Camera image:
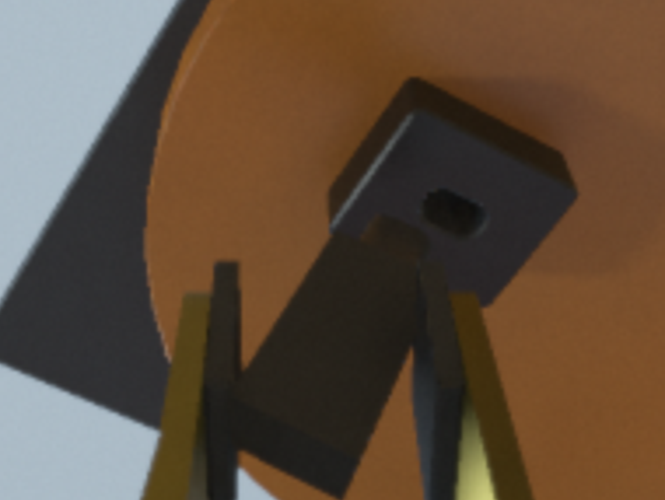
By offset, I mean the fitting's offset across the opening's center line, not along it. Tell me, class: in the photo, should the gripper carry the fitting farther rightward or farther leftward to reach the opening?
It should carry it farther rightward.

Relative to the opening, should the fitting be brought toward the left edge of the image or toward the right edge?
It should be brought toward the right edge.

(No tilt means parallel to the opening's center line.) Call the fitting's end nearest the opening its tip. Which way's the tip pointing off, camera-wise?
Away from the camera.

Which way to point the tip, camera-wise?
Toward the camera.

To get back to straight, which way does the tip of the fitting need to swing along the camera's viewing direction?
Toward the camera

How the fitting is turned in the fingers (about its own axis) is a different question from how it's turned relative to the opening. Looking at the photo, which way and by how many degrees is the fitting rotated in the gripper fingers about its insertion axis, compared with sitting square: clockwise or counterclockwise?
clockwise, 16°

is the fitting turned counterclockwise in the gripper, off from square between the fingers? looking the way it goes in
no

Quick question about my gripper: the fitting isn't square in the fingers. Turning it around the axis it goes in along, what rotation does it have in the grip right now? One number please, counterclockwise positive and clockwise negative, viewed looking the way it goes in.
-16°

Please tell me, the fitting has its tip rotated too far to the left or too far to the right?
Too far to the right.

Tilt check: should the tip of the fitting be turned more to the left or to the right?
left

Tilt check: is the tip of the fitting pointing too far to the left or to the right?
right

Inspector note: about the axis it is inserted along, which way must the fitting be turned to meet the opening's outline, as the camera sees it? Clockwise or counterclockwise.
clockwise

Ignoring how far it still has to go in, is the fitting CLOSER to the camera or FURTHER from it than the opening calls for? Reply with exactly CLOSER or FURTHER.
CLOSER

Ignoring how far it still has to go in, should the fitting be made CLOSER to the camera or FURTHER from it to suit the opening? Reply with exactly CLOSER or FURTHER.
FURTHER

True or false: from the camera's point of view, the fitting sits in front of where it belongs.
True
